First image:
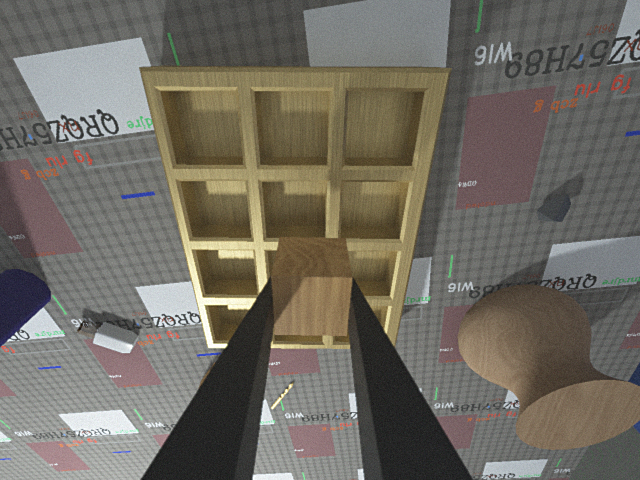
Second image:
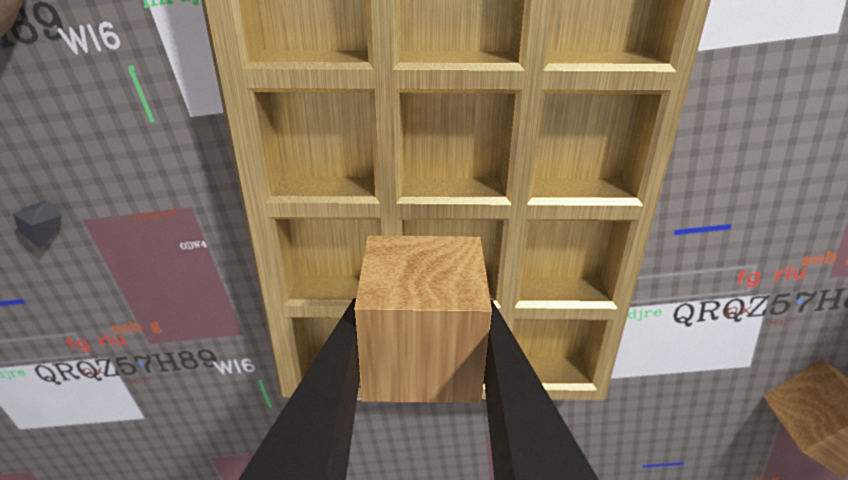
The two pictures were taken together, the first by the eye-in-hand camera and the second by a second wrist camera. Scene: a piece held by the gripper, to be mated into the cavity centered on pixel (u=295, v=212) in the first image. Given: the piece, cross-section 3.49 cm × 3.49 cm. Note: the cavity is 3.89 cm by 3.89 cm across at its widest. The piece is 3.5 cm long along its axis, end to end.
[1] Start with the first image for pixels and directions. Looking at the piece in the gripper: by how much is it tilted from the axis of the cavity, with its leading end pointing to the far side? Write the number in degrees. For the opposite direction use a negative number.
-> 1
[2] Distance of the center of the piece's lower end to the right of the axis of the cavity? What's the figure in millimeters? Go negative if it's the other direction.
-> 12.1
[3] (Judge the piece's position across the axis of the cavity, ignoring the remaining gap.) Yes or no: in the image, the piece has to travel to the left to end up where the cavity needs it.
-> Yes
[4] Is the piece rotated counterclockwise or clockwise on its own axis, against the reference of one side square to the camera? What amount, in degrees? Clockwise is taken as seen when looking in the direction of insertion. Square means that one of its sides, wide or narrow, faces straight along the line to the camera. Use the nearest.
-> 0°
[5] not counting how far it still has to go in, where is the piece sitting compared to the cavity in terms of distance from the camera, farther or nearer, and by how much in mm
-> farther, 15.4 mm
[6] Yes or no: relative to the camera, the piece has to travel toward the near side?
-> Yes
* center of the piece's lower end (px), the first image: (312, 264)
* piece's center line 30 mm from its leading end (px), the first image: (311, 300)
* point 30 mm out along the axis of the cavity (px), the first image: (291, 236)
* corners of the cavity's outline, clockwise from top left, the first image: (261, 182), (327, 182), (325, 239), (266, 239)
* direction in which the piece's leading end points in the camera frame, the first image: [0.01, -0.49, 0.87]
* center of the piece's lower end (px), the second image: (423, 280)
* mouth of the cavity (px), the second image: (451, 264)
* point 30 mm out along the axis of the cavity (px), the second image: (454, 313)
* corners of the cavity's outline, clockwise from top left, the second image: (401, 222), (504, 222), (496, 303), (403, 303)
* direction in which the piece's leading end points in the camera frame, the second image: [0.01, -0.54, 0.84]
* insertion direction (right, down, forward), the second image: [0.01, -0.52, 0.85]
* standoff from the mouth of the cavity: 33.2 mm
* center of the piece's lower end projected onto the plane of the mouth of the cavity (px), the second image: (424, 229)
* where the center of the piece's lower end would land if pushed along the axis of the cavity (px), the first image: (312, 235)
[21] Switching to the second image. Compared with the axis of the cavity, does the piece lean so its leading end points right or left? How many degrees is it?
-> 0°
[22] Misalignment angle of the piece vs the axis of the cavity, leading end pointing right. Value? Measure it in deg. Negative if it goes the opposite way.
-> 0
